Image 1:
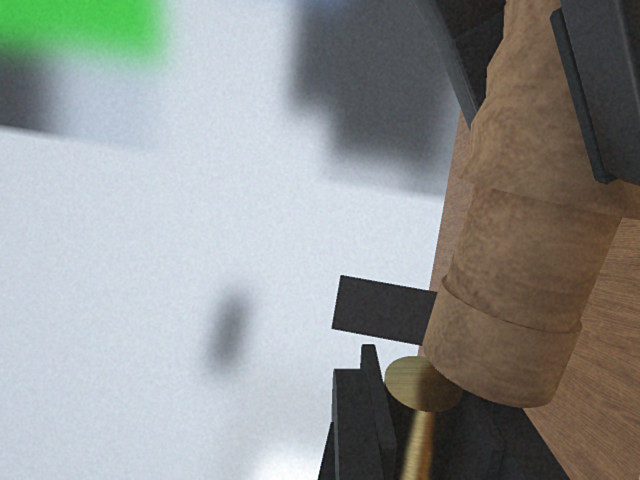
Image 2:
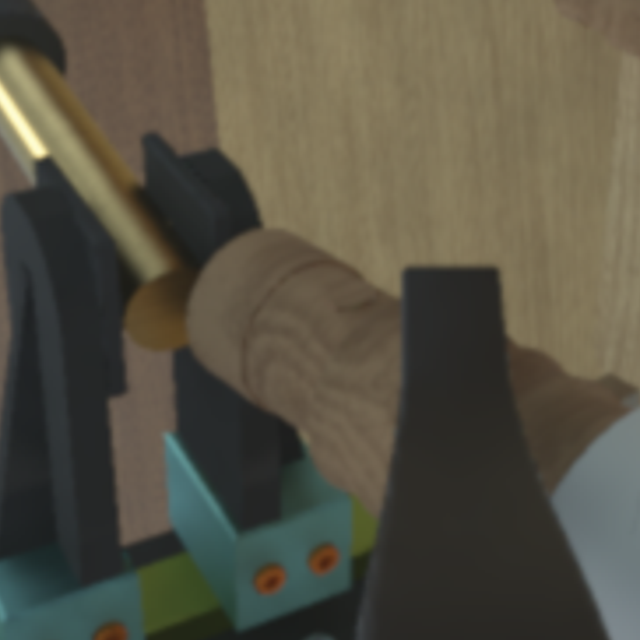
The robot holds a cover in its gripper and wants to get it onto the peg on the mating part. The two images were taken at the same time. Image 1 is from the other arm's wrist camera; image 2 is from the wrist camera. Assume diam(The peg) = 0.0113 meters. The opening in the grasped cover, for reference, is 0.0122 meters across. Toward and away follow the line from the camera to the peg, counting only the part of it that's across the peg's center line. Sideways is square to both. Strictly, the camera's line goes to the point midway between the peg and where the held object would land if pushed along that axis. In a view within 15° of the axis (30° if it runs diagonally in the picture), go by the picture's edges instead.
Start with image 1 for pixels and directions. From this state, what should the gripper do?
Swing the cover's rear end 6° left and 12° towards the camera, pivoting on its leading end. Move the cover 7.8 mm left and 3.9 mm towards the camera. Then push it straight on.
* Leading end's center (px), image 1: [484, 365]
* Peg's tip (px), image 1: [422, 381]
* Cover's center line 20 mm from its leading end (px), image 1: [529, 236]
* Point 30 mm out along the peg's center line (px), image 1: [454, 185]
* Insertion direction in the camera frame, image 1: [-0.02, 0.91, 0.41]
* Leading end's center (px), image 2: [253, 301]
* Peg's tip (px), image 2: [172, 310]
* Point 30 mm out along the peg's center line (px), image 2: [287, 478]
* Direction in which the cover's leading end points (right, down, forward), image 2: [-0.64, -0.32, 0.69]
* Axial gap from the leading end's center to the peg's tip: 2.8 mm
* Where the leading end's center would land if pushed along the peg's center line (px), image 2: [243, 288]
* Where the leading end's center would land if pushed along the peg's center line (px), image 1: [480, 380]
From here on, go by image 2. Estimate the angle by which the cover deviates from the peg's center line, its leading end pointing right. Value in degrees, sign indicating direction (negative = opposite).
-13
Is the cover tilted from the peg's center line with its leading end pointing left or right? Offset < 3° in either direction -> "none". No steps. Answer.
Left
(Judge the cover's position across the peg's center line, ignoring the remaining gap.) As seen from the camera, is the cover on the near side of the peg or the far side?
far
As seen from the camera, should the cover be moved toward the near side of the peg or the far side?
near
